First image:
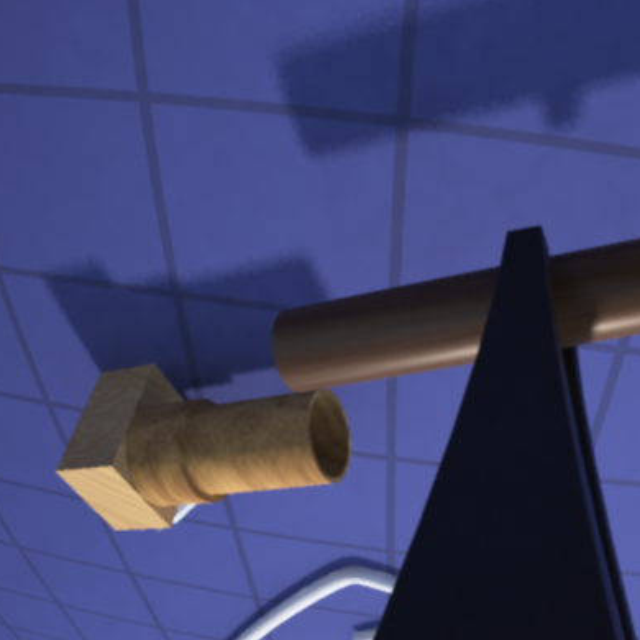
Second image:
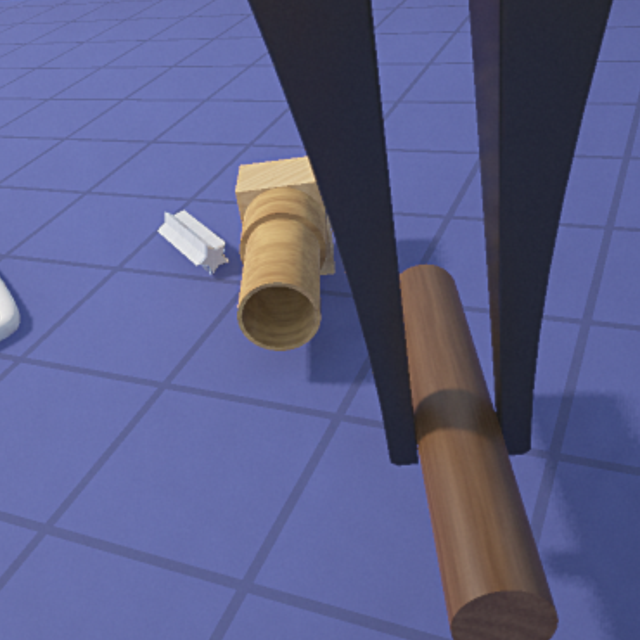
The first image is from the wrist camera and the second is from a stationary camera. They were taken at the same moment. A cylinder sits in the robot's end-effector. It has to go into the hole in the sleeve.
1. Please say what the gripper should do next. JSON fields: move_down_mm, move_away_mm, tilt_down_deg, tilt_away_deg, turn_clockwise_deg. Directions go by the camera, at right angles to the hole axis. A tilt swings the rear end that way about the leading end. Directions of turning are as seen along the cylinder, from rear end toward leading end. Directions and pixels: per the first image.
{"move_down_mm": 18.7, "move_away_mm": 35.0, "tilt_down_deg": 0, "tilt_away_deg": 1, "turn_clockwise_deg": 0}
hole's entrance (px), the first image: (330, 435)
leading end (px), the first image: (293, 350)
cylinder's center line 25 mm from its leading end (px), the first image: (413, 328)
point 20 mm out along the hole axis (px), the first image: (407, 425)
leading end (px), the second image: (423, 292)
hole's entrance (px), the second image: (278, 317)
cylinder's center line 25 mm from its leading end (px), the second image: (438, 353)
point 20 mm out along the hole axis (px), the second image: (275, 363)
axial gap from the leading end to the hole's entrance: 12.6 mm
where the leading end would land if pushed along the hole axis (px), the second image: (418, 265)
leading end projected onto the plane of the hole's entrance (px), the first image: (238, 360)

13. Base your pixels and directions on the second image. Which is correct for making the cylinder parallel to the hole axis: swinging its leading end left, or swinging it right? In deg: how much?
1° right
